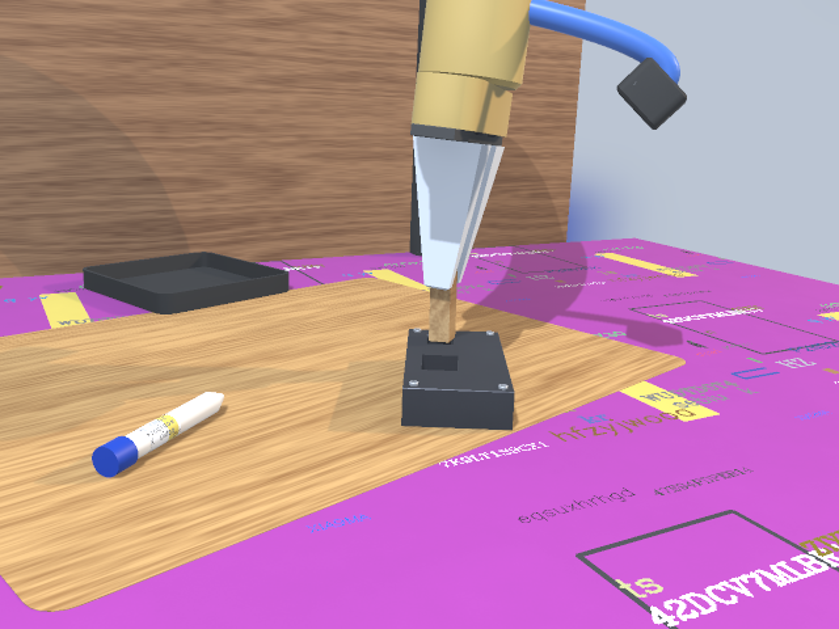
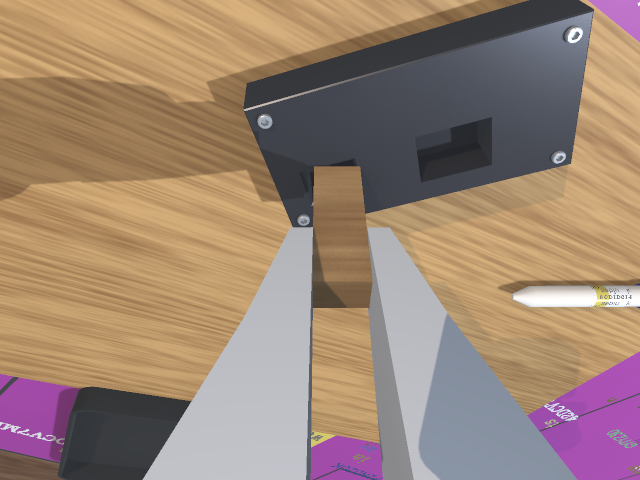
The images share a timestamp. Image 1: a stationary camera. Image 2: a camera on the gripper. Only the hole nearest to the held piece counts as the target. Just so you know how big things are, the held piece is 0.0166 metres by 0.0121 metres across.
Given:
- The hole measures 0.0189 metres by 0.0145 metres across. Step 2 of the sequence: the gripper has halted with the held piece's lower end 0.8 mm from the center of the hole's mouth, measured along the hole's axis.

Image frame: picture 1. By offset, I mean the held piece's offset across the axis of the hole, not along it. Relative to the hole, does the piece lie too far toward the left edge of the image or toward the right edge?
It lies too far toward the right edge.

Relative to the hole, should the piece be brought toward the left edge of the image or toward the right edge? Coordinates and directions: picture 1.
It should be brought toward the left edge.

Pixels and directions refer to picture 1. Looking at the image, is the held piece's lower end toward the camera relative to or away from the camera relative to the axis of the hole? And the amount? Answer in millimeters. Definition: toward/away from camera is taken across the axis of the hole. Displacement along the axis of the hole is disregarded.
2 mm toward

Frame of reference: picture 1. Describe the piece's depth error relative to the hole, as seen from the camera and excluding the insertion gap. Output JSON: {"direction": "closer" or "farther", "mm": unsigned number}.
{"direction": "closer", "mm": 2}

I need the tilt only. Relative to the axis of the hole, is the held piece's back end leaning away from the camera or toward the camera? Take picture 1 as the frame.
away

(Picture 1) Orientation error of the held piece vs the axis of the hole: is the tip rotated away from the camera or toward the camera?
toward

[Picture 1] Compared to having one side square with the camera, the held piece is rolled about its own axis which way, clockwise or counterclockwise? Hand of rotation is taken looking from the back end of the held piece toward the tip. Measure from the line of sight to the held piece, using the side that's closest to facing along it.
clockwise

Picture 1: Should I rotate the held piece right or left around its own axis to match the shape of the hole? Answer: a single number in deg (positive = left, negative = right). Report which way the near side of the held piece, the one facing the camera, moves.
-15

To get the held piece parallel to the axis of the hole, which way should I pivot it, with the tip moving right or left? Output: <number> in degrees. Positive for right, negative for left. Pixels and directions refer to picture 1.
-1

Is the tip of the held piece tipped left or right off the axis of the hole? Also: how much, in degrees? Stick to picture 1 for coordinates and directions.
1° right
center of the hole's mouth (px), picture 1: (439, 339)
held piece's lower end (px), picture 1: (442, 338)
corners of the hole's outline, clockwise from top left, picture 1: (427, 334), (451, 335), (452, 344), (427, 343)
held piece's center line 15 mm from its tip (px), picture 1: (442, 314)
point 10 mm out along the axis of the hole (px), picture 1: (440, 323)
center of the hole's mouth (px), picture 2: (332, 182)
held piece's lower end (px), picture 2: (336, 179)
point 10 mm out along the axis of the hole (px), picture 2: (334, 199)
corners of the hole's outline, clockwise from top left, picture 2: (302, 173), (352, 160), (360, 191), (313, 203)
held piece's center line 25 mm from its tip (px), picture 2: (338, 225)
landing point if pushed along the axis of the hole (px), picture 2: (336, 178)
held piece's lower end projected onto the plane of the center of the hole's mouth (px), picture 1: (442, 340)
